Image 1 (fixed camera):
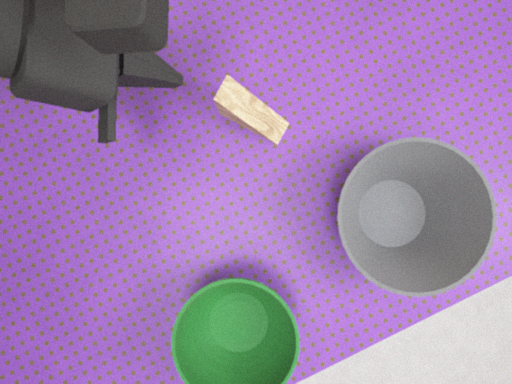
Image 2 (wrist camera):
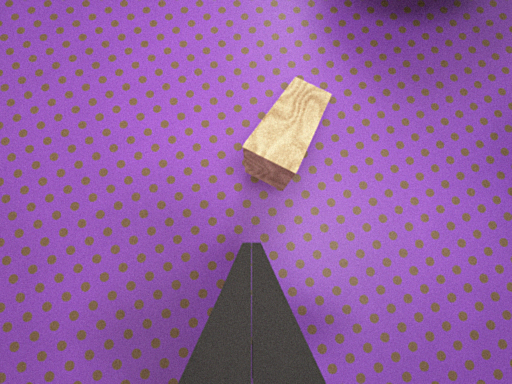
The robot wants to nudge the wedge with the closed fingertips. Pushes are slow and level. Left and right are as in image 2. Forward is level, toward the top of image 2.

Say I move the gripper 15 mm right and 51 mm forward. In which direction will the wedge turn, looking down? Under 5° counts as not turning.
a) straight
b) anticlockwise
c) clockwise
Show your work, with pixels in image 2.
The push goes from (251, 252) to (284, 139).
In image 2, it goes mostly up.
The center of mass is at (285, 137). Projected to the push's height, it's at (290, 122).
The push's line passes through the center of mass.
Pushing up, through the center of mass, slides it with almost no turn.
Answer: a
